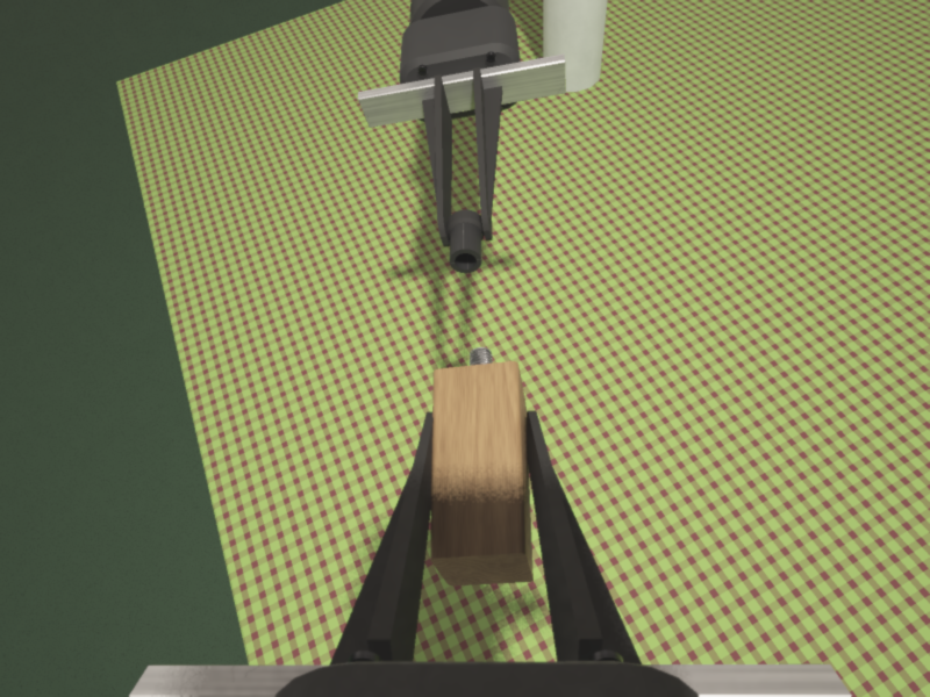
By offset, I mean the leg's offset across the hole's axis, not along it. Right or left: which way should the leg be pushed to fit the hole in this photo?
It should be pushed to the left.

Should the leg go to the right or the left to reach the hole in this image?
The left

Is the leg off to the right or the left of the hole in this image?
The right
